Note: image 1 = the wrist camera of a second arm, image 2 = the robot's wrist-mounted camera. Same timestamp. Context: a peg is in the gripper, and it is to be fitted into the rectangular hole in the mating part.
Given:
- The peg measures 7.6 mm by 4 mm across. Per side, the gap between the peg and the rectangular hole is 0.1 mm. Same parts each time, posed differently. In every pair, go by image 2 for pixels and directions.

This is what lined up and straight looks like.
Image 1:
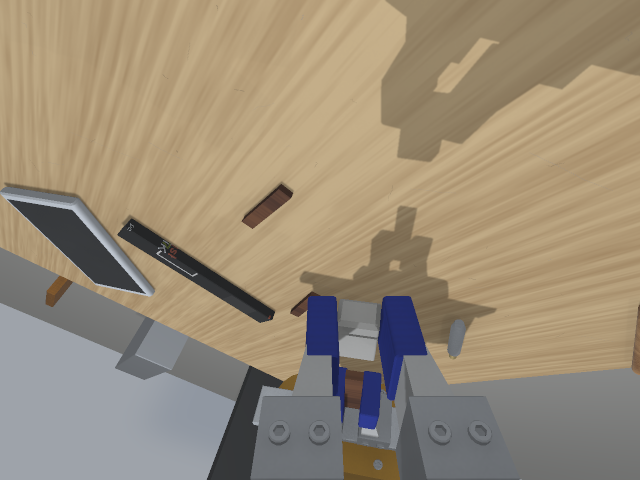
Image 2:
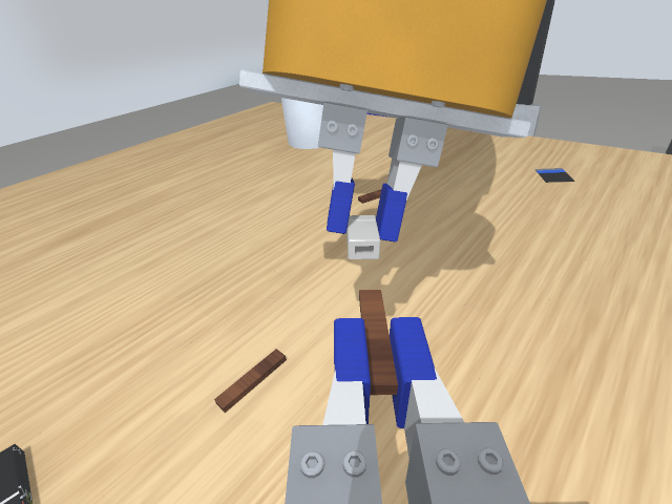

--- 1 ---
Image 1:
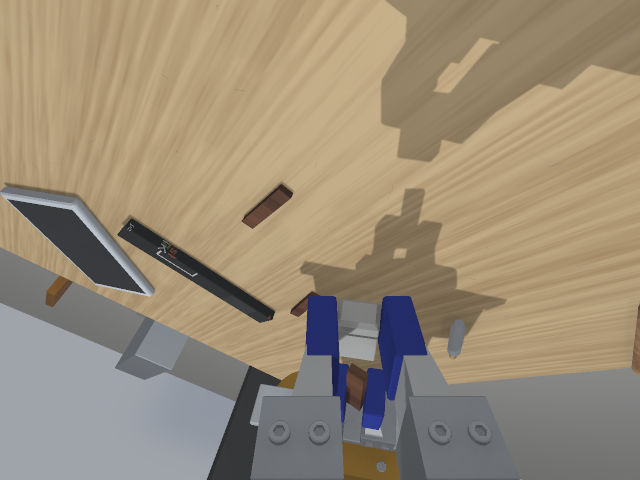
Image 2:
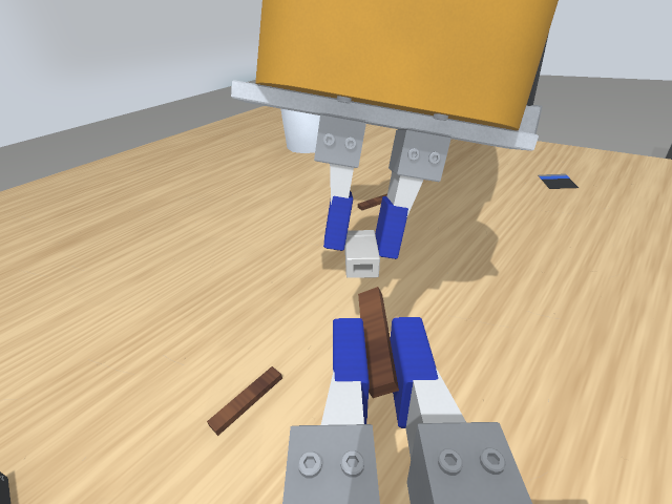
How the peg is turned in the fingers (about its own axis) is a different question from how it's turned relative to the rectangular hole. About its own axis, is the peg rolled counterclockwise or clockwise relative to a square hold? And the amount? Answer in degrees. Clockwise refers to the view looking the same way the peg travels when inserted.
counterclockwise, 25°
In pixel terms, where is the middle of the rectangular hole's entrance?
[362, 268]

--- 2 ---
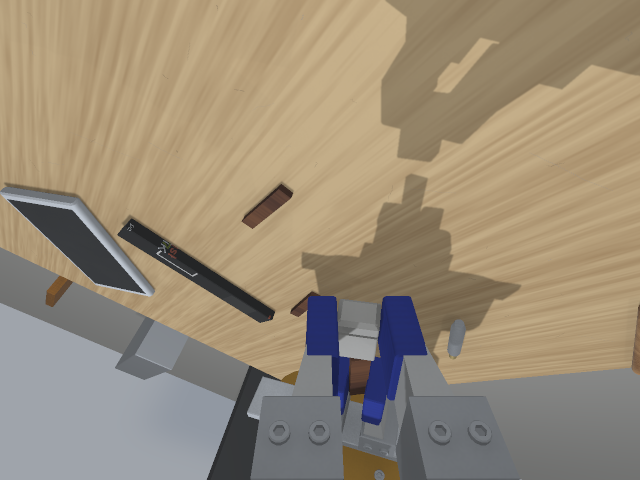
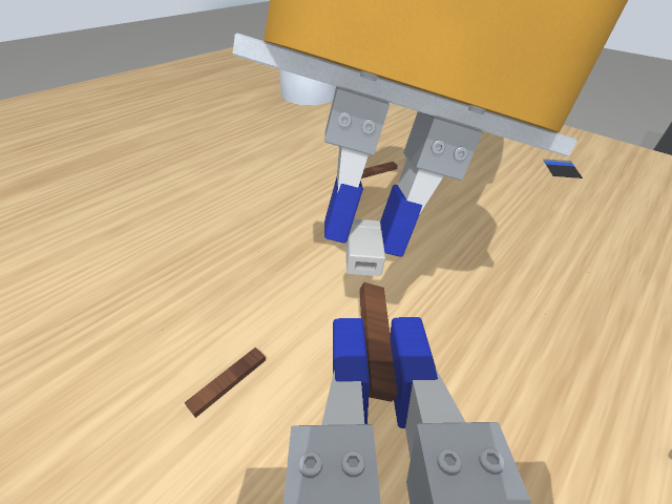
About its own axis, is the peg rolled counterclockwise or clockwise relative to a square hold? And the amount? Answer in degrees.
clockwise, 22°
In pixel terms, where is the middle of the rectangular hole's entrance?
[365, 266]

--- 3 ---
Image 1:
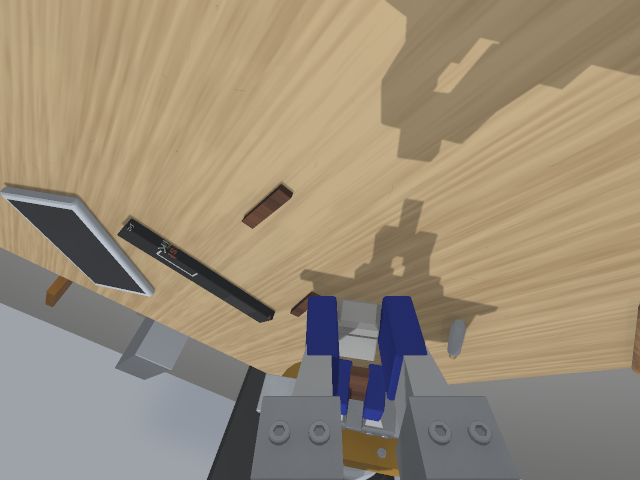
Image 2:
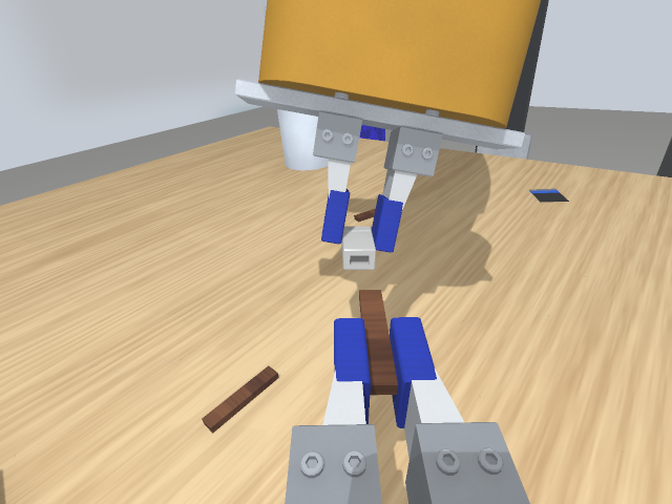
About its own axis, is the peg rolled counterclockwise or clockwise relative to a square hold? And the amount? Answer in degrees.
0°
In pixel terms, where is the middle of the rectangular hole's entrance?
[359, 260]
